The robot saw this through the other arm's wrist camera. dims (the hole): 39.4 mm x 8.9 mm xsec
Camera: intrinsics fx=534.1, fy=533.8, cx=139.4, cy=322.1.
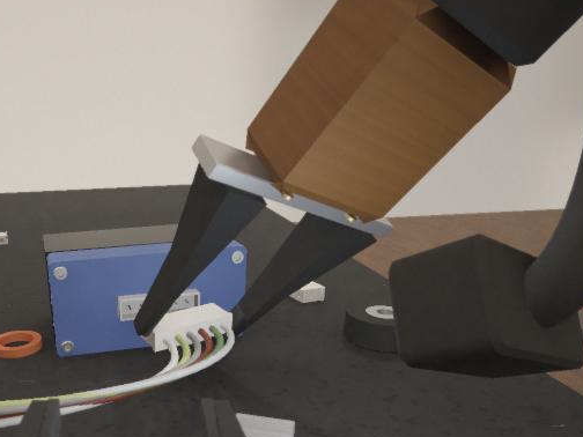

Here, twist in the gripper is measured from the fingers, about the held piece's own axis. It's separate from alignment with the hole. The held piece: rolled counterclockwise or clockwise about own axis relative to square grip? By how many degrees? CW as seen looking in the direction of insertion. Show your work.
Across its leading end, its midline runs from (177, 327) to (177, 310)
Square in the fingers, that would run from (174, 327) to (180, 310)
So it's rolled about 21° counterclockwise
So: 21° counterclockwise

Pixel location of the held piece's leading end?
(177, 319)

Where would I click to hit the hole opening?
(160, 306)

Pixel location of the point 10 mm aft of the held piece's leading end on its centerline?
(188, 327)

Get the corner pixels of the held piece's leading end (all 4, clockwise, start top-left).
(140, 319), (212, 302), (211, 318), (140, 336)

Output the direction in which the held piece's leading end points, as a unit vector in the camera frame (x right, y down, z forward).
[-0.45, -0.40, 0.80]

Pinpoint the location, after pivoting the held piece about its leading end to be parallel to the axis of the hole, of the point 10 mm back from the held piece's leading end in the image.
(182, 326)

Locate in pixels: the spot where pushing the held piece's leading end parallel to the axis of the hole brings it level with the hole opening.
(167, 305)

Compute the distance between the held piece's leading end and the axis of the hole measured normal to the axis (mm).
3.8
